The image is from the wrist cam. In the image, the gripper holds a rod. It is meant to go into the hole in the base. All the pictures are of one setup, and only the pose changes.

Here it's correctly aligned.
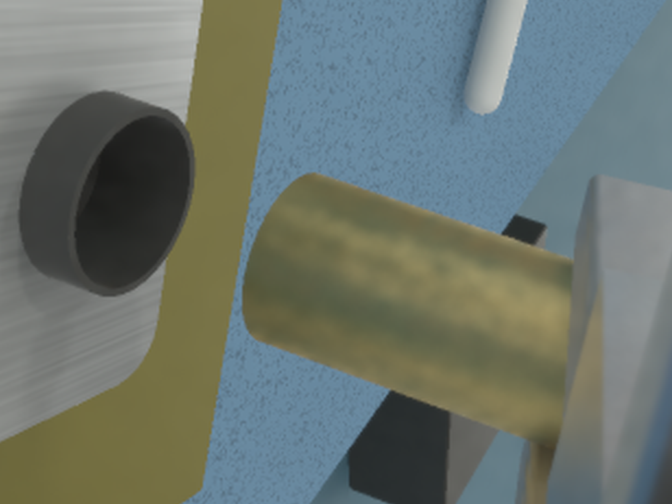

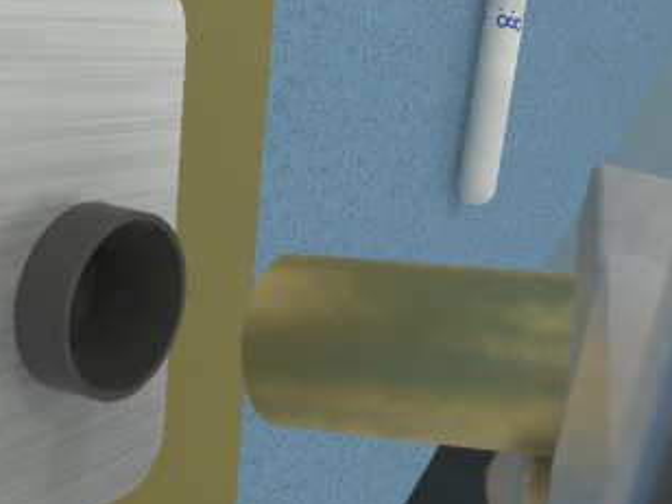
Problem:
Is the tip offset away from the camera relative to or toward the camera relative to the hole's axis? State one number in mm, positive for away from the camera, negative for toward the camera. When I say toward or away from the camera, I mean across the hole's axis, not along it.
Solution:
3
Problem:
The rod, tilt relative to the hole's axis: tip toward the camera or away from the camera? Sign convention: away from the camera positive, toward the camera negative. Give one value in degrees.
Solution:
3

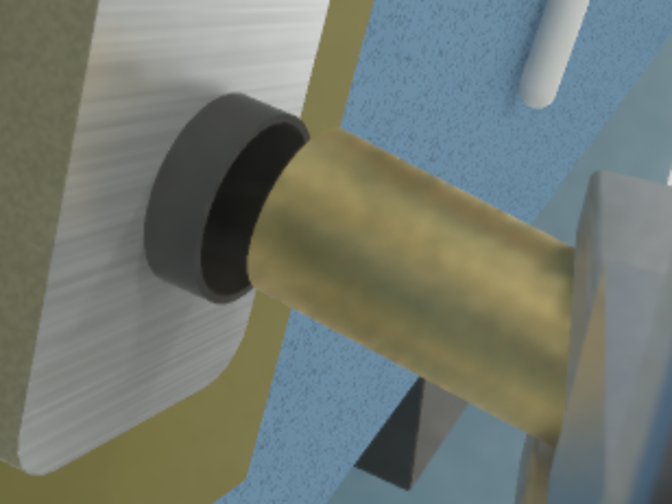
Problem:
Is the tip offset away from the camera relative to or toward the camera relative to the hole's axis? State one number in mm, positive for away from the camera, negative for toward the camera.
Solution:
-1
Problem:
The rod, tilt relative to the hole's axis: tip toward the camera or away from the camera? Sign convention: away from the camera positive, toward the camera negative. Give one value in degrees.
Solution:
-2

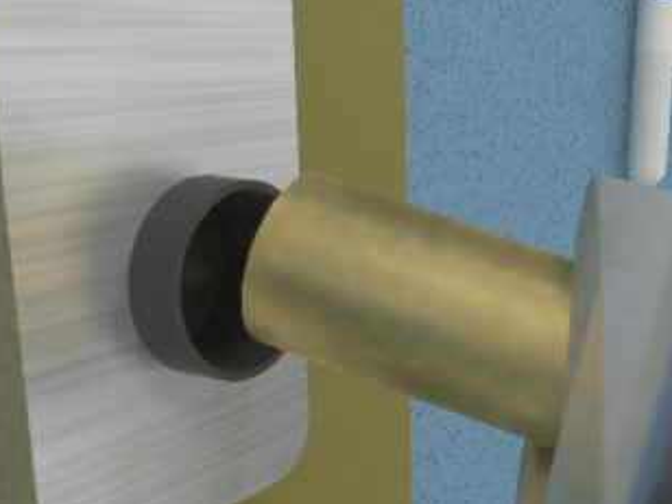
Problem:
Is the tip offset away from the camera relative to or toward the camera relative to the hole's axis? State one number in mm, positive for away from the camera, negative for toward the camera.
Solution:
2
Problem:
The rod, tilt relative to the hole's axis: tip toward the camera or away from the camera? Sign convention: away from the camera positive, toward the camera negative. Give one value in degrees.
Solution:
-13

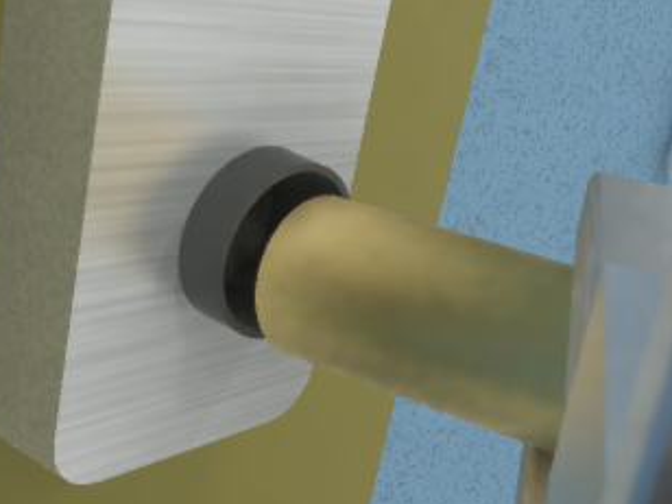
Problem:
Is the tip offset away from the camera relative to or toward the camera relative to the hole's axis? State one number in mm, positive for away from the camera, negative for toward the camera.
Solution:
1
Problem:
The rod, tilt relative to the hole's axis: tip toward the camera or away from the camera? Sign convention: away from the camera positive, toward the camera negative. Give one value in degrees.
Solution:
4

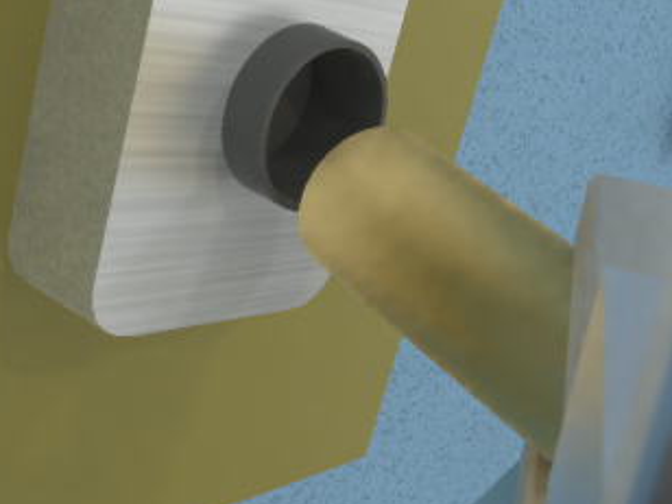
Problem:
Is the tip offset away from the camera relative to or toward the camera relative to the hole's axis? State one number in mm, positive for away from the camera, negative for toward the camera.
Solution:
3
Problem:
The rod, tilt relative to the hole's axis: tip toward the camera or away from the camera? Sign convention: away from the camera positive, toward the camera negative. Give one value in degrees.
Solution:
12

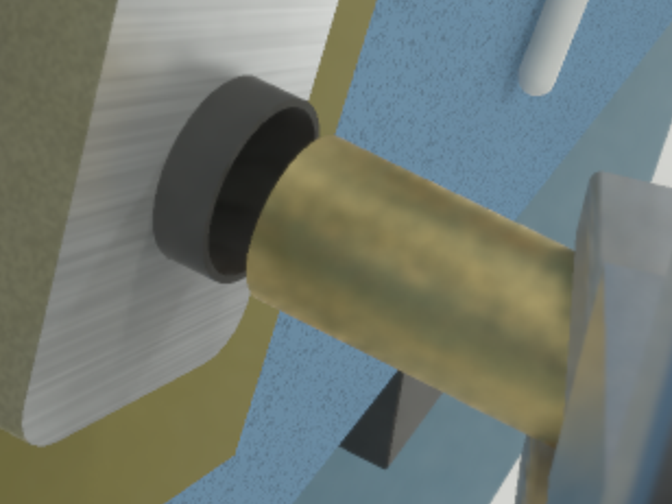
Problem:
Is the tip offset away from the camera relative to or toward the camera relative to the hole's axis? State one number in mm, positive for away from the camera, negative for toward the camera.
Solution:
-3
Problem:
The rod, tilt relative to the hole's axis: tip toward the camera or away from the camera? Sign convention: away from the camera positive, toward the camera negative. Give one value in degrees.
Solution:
0

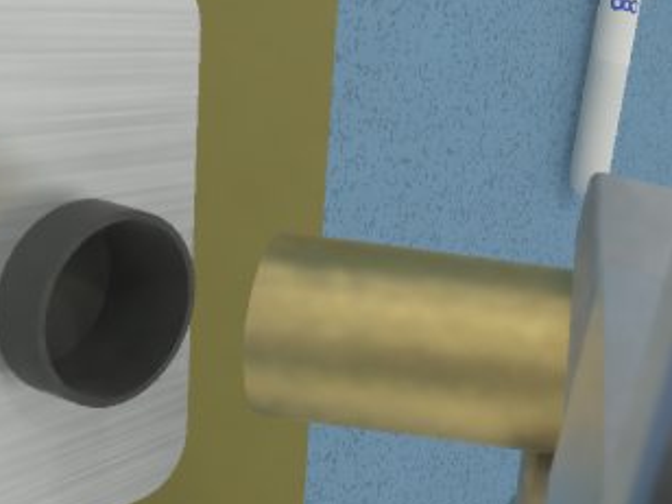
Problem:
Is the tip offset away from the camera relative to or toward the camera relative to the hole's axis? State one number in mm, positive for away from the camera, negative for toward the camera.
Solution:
2
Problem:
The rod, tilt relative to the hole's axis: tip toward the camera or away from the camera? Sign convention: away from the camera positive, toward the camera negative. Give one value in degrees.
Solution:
-20
